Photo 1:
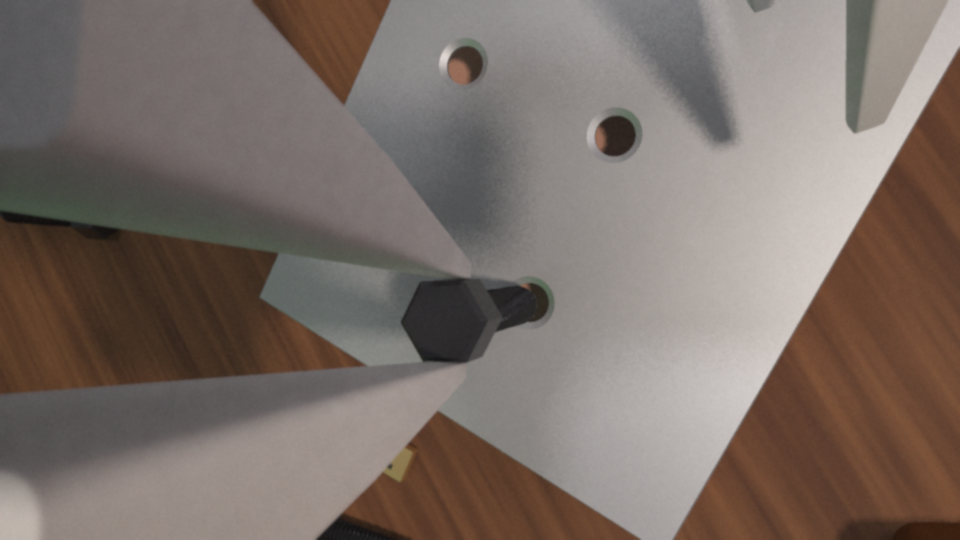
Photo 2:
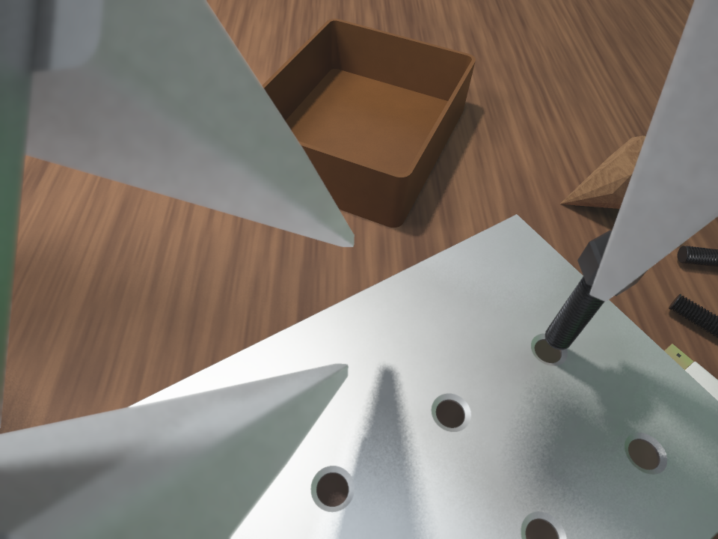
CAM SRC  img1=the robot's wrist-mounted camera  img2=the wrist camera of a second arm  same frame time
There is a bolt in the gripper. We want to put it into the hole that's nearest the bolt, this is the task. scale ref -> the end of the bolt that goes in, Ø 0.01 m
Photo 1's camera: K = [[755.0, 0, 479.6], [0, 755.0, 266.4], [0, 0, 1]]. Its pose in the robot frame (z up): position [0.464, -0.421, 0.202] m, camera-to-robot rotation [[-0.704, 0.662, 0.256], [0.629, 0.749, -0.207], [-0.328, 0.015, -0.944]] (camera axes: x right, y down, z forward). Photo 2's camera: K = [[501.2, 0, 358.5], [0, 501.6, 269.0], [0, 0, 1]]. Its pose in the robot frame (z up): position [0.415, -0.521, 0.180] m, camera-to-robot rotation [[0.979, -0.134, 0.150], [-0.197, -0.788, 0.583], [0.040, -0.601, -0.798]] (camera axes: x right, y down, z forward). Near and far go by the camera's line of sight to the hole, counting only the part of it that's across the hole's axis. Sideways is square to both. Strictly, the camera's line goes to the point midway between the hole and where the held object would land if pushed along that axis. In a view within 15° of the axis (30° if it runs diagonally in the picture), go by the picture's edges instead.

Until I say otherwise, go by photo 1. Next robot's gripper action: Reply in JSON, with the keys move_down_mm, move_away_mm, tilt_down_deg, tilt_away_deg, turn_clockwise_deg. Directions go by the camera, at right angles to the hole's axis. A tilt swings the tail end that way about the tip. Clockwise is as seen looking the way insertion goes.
{"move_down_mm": 0.0, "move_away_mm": -0.2, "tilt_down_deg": 0, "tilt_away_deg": 0, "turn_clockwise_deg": 0}
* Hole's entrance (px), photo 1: [528, 302]
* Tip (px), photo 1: [518, 304]
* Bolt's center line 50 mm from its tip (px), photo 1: [445, 321]
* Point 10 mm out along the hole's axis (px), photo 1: [517, 305]
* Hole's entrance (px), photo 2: [549, 349]
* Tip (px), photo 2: [557, 338]
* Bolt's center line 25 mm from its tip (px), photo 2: [584, 302]
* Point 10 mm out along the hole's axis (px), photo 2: [558, 336]
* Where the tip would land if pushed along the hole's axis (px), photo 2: [549, 349]
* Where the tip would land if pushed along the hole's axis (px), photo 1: [527, 302]
